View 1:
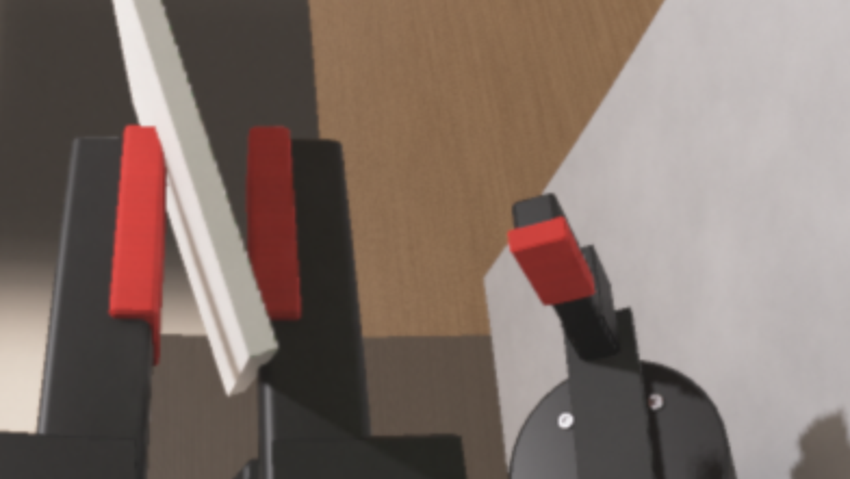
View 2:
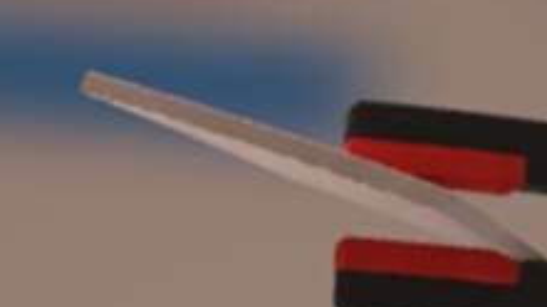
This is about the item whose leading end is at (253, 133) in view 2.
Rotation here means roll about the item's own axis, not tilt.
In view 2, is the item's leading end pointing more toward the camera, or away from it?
Toward
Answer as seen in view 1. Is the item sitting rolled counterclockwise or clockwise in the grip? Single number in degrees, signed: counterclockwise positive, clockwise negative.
18
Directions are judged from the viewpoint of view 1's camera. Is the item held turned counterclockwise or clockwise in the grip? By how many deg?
Counterclockwise, 18 degrees
